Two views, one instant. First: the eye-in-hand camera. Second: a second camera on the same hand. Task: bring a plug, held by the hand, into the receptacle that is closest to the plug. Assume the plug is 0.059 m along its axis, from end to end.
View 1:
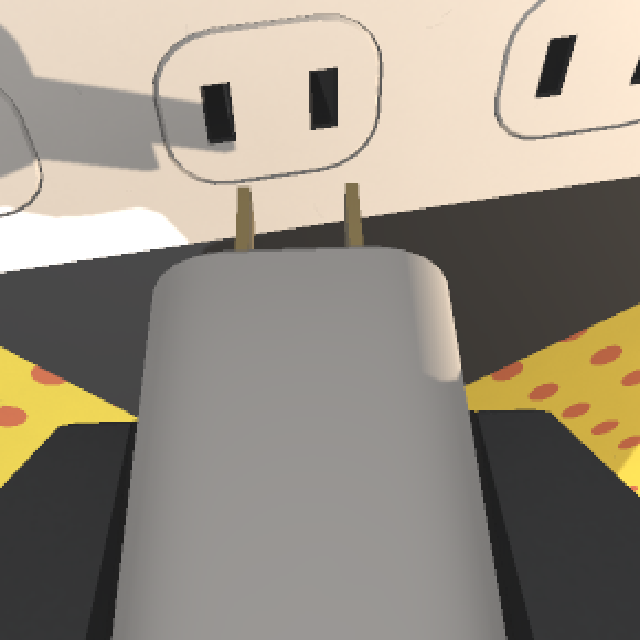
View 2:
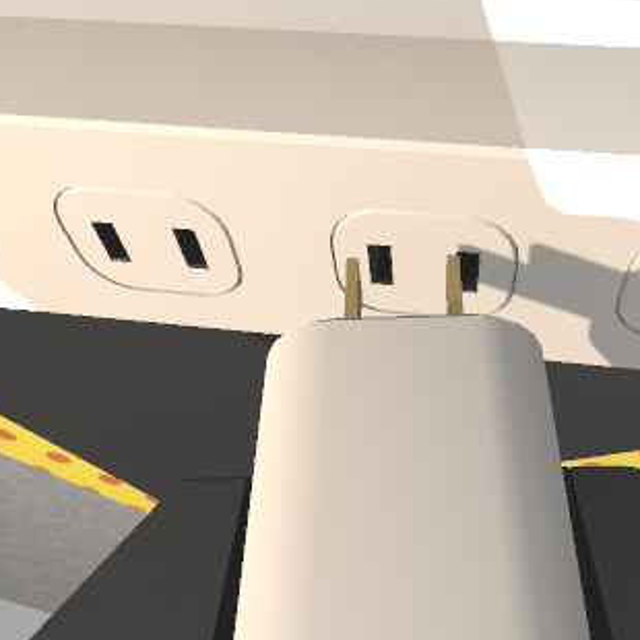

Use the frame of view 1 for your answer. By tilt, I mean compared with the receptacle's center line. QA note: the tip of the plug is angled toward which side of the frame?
Right

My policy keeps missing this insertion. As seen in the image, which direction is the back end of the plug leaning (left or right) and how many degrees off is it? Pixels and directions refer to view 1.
Left, 9.6 degrees

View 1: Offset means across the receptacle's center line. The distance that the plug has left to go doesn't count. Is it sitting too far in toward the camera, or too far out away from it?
Too far out away from it

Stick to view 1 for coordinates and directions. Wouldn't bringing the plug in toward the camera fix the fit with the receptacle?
Yes
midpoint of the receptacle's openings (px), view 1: [271, 107]
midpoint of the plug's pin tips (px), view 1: [298, 201]
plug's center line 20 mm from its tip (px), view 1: [301, 335]
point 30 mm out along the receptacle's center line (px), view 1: [319, 293]
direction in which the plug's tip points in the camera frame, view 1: [-0.02, -0.83, 0.56]
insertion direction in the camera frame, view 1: [-0.18, -0.79, 0.59]
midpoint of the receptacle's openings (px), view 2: [423, 269]
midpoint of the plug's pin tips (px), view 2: [403, 272]
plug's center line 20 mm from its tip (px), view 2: [406, 397]
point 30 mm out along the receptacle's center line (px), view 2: [392, 448]
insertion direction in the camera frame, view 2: [0.14, -0.84, 0.52]
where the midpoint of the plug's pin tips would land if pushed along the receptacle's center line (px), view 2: [411, 227]
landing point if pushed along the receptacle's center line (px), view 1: [287, 158]

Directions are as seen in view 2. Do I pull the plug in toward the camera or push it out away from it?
Push it out away from the camera, 7.7 mm.

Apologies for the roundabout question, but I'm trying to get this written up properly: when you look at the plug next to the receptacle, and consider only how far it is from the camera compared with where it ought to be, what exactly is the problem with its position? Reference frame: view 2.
It's too close to the camera
